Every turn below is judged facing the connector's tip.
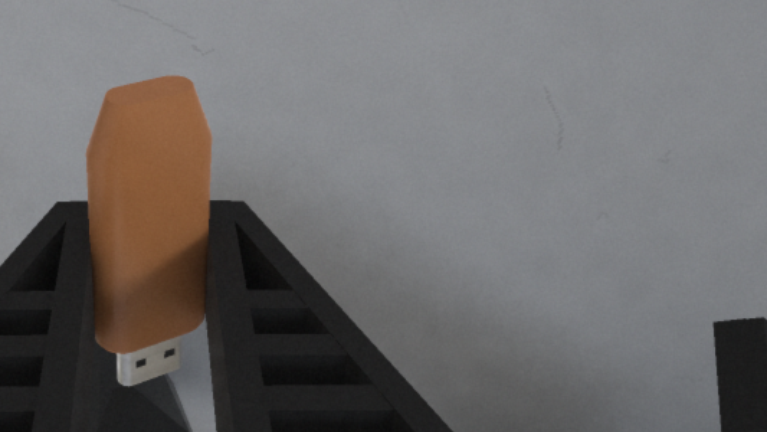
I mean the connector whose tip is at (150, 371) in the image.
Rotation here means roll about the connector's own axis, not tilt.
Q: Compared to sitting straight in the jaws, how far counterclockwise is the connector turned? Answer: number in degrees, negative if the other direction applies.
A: -26
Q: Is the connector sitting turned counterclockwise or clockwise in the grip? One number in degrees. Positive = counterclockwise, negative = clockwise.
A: -26
